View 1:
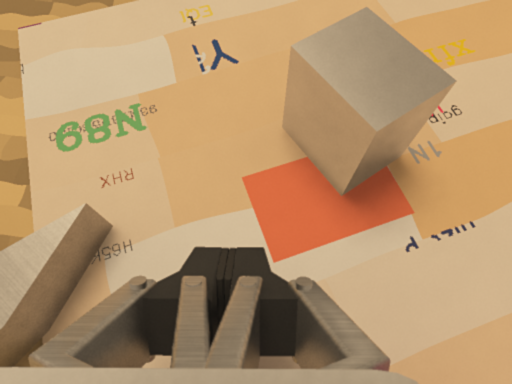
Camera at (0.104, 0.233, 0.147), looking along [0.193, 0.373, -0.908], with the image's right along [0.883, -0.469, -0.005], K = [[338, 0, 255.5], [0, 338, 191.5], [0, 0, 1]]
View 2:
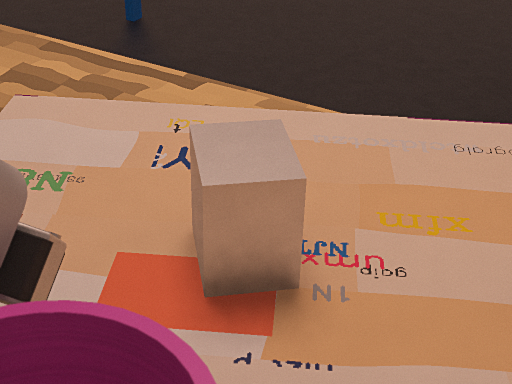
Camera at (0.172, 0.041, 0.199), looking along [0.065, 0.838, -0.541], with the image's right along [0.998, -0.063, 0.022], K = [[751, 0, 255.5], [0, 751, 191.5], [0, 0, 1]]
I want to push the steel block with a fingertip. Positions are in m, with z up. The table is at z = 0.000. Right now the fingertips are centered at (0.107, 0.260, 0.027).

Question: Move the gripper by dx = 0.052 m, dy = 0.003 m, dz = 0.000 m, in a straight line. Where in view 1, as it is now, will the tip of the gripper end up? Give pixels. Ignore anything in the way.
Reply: (348, 200)

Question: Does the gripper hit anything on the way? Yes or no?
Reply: No
